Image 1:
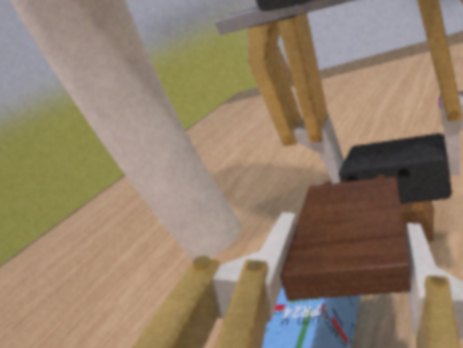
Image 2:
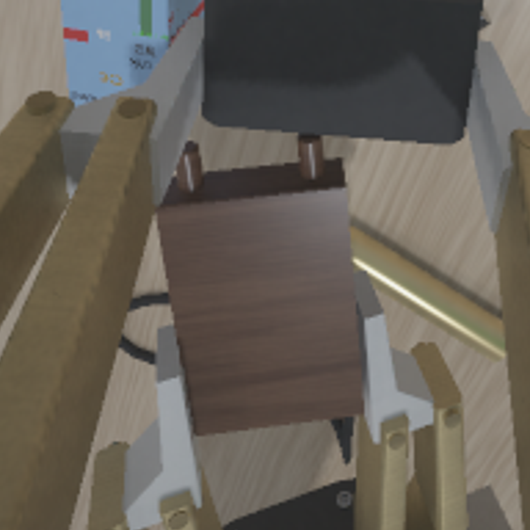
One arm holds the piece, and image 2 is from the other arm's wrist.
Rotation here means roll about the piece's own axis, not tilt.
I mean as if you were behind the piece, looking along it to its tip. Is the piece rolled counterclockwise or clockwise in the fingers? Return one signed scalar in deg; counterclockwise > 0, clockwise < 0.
12
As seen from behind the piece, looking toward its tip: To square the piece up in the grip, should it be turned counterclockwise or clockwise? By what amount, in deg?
Clockwise, 12°
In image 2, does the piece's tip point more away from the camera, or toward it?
Toward
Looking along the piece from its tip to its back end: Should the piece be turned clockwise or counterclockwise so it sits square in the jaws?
Counterclockwise
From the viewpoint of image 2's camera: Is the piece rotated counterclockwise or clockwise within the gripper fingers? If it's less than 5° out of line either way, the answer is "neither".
Clockwise
